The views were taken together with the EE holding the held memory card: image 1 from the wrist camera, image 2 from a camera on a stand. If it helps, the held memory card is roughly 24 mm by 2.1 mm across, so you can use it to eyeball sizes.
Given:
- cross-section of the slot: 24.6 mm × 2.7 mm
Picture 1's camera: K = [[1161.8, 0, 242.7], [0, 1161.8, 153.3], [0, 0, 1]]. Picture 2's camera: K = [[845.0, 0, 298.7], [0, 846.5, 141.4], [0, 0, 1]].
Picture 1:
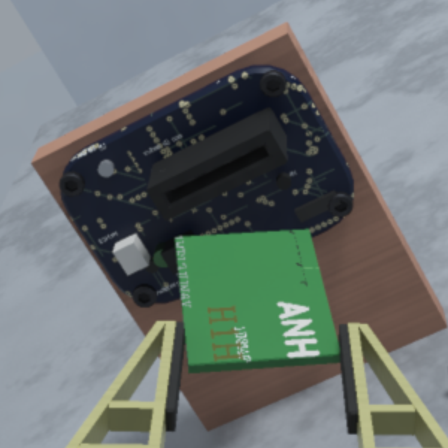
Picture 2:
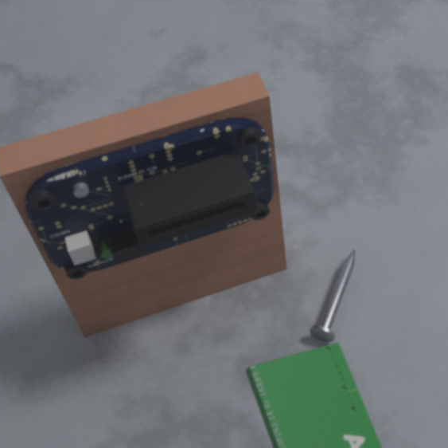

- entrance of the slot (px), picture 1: (216, 176)
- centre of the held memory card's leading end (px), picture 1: (242, 237)
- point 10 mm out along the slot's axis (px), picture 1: (214, 195)
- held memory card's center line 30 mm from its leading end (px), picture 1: (263, 355)
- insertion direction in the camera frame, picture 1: [0.03, -0.39, 0.92]
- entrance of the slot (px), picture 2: (197, 220)
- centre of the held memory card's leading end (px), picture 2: (293, 355)
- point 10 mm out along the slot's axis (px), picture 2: (208, 252)
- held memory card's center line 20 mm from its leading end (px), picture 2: (328, 446)
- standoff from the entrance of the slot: 43.7 mm
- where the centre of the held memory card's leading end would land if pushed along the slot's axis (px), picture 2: (233, 200)
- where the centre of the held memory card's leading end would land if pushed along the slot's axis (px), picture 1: (248, 144)
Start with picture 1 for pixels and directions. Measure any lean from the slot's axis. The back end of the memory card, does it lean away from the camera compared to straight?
Yes
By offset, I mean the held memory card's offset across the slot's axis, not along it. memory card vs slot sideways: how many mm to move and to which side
6.2 mm, left
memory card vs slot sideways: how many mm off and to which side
6.2 mm, right
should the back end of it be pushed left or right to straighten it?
left
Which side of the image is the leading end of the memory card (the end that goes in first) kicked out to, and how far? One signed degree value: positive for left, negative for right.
9°
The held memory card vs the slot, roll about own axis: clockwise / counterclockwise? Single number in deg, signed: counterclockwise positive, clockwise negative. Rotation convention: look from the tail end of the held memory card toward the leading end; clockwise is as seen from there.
-29
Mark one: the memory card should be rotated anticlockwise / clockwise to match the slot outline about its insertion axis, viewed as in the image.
anticlockwise
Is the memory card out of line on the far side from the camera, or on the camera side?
On the camera side, 8.2 mm.
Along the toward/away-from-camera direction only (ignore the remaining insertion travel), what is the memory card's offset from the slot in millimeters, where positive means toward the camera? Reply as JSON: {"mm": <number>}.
{"mm": 8.2}
